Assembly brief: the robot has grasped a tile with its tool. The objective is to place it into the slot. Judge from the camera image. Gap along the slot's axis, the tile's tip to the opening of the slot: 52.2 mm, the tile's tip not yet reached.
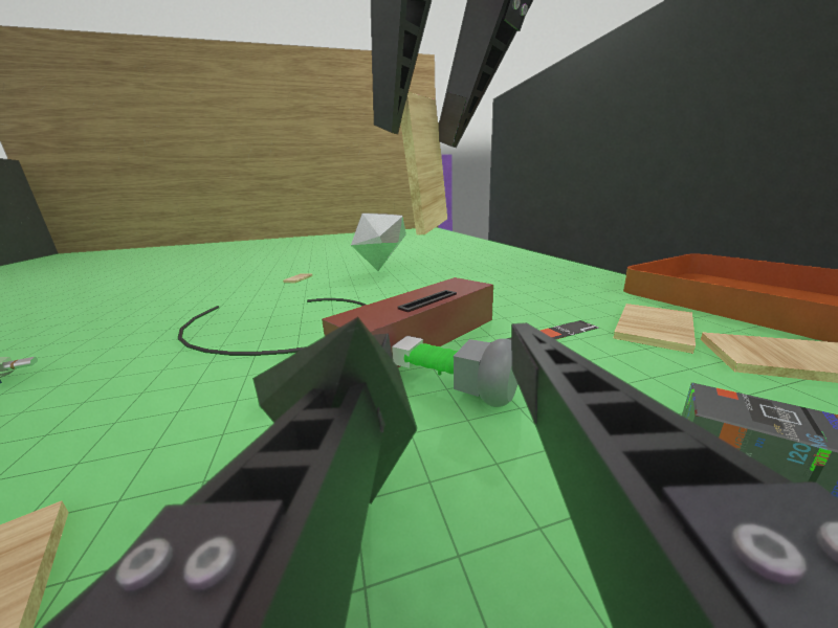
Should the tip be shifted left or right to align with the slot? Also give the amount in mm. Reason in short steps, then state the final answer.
Tip at (433, 226), slot at (428, 298)
Gap along the axis ≈ 52.2 mm
Pushed straight in, it lands at (435, 299)
Its miss has a component of 6.5 px right
Scale that way ≈ 1.35 px/mm
Offset = 6.5 / 1.35 = 4.8 mm
Answer: left, 4.8 mm

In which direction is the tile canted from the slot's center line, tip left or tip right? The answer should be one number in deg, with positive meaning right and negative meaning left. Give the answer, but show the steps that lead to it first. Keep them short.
Tip at (433, 226)
50 mm back along its center line: (423, 144)
If it were straight, that would be at (431, 144)
The difference has a component of 7.5 px left
At about 1.61 px/mm, that's 7.5 / 1.61 = 4.7 mm
Its back end leans asin(4.7 / 50) = 5° that way, so its tip points right
Answer: +5

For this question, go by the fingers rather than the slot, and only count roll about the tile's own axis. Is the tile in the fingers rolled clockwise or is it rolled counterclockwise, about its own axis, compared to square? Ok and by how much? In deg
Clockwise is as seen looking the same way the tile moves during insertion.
counterclockwise, 23 degrees

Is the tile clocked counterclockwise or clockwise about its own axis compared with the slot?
counterclockwise

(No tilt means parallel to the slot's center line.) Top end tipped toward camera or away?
toward

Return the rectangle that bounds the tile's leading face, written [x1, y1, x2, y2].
[416, 218, 447, 235]

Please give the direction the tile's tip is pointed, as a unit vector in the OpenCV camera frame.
[0.14, 0.89, 0.43]

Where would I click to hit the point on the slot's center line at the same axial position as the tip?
(426, 226)
